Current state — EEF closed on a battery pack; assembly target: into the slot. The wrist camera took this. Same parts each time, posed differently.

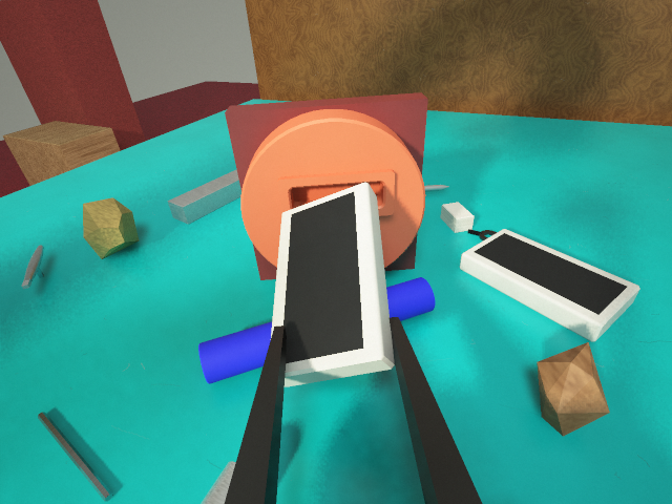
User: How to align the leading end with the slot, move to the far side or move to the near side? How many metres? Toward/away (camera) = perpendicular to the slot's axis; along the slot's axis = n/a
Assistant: 0.0017 m to the far side
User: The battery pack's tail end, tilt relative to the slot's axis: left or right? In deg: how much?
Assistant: 3.6 degrees left
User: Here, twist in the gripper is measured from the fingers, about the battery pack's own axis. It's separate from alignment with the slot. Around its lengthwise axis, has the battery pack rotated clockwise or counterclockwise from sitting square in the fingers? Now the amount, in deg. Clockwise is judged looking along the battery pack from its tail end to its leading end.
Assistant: 25.0 degrees counterclockwise
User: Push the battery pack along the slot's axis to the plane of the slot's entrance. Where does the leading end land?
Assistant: (327, 196)

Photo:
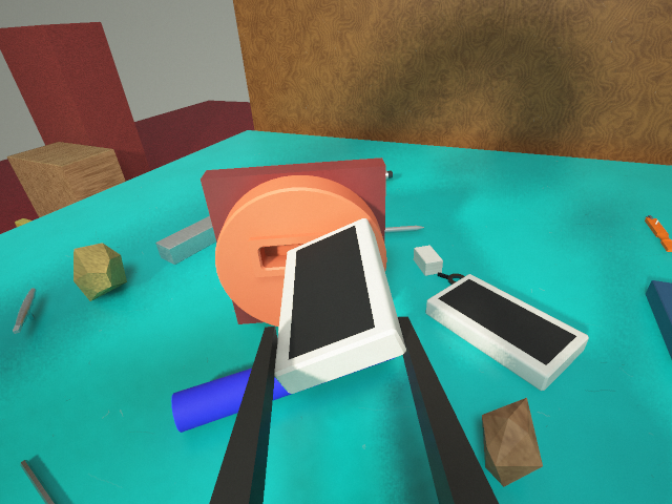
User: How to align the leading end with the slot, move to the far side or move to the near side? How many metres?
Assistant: 0.0110 m to the far side
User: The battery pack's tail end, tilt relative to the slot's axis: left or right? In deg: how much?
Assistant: 0.0 degrees
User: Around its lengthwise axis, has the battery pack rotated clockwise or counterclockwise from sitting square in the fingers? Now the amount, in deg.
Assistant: 22.0 degrees counterclockwise
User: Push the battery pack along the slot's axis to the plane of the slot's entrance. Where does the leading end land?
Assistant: (330, 240)

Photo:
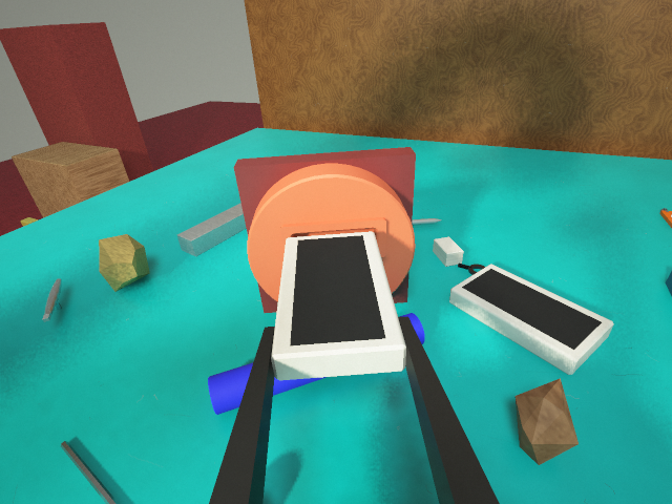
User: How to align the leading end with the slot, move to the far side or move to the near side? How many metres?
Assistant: 0.0056 m to the far side
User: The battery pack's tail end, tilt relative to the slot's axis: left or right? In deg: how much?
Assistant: 0.0 degrees
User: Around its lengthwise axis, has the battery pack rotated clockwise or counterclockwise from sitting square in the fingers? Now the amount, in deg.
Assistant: 0.0 degrees
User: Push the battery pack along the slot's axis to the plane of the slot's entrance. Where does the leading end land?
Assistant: (330, 235)

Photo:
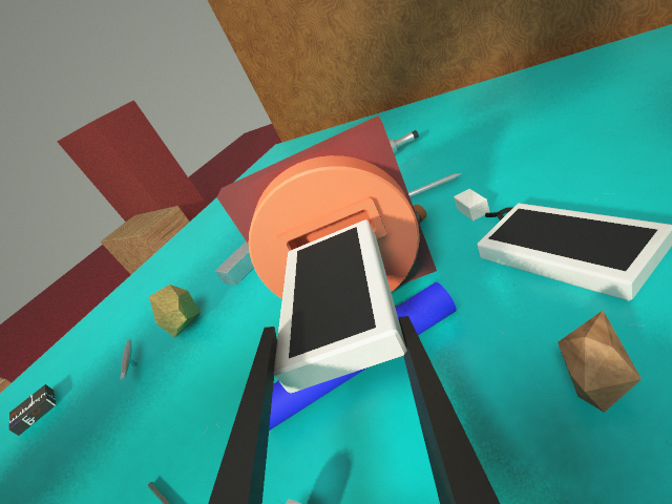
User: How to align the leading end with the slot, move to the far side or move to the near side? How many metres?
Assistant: 0.0002 m to the far side
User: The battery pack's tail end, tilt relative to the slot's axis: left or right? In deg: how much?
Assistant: 0.3 degrees left
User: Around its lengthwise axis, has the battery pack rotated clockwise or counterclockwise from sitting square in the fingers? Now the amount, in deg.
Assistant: 20.7 degrees counterclockwise
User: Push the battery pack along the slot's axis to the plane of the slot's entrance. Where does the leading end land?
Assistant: (330, 236)

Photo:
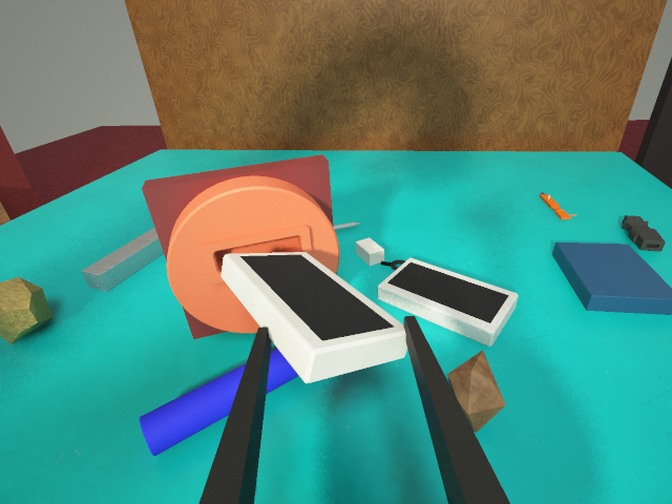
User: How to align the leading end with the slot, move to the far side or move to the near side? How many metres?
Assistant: 0.0045 m to the far side
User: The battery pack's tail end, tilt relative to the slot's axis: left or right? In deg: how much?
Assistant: 17.7 degrees right
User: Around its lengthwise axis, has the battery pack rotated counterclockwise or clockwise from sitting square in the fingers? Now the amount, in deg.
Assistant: 18.4 degrees clockwise
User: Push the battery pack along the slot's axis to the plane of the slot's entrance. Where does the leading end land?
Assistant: (261, 248)

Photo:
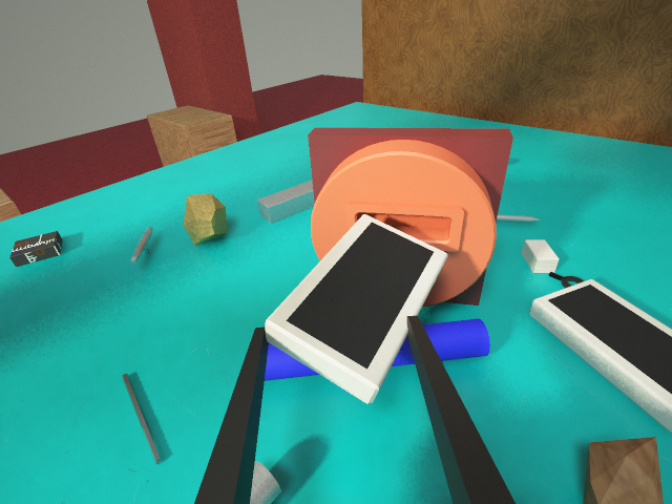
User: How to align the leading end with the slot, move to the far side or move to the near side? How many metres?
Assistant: 0.0045 m to the near side
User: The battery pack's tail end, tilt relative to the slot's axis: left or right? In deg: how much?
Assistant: 16.3 degrees left
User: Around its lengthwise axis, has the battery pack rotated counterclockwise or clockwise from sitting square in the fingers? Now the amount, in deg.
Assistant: 14.3 degrees clockwise
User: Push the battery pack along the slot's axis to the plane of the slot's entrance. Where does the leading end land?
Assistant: (402, 234)

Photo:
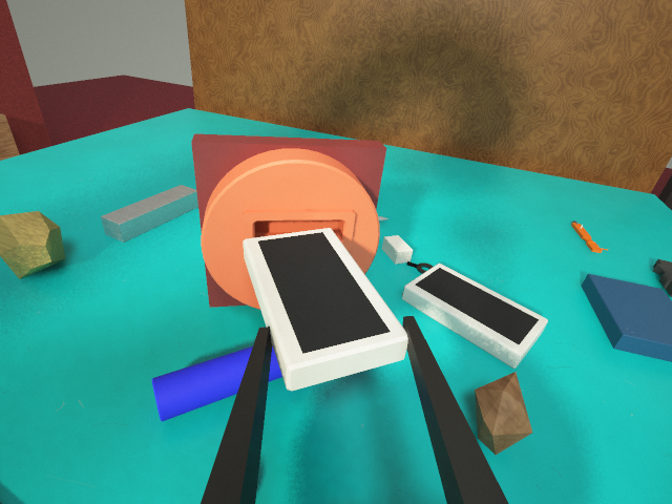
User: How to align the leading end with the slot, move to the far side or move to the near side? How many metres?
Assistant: 0.0011 m to the near side
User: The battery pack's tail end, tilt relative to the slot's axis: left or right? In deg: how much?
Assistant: 9.6 degrees right
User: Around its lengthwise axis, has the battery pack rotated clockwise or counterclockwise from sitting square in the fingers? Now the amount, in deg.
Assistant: 7.6 degrees clockwise
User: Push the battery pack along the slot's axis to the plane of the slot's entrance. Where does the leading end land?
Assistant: (287, 237)

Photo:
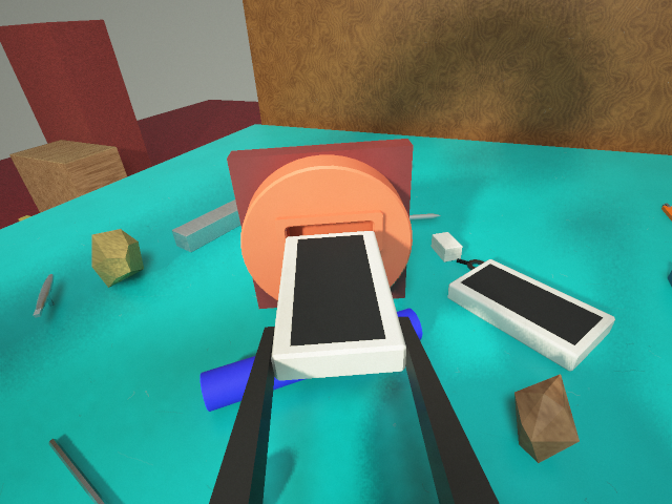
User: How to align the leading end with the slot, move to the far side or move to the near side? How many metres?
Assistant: 0.0000 m
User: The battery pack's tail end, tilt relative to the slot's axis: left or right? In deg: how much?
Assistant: 0.0 degrees
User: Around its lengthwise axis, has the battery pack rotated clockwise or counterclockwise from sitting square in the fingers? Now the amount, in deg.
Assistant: 0.0 degrees
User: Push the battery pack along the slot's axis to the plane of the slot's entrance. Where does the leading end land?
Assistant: (330, 236)
